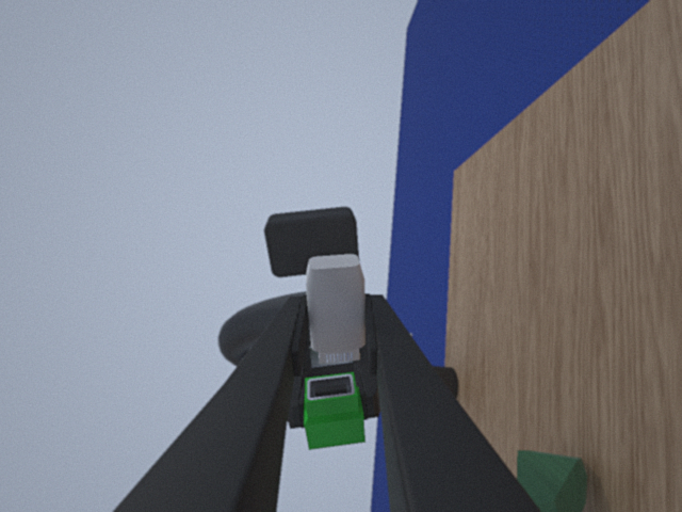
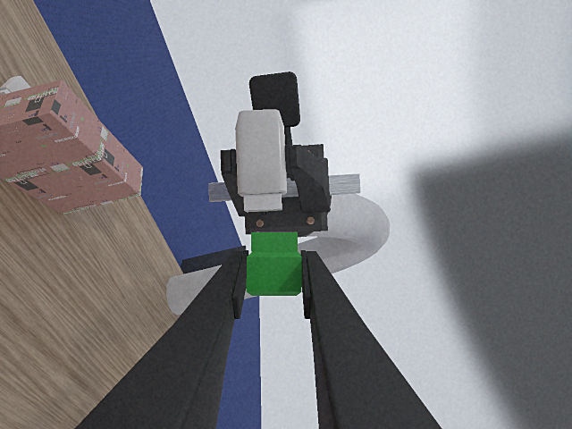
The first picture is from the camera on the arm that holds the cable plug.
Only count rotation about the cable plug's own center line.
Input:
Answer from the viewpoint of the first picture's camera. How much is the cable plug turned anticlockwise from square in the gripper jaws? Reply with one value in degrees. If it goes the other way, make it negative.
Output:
6.2
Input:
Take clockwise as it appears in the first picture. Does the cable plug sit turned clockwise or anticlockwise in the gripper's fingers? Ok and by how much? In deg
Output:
Anticlockwise, 6.2 deg
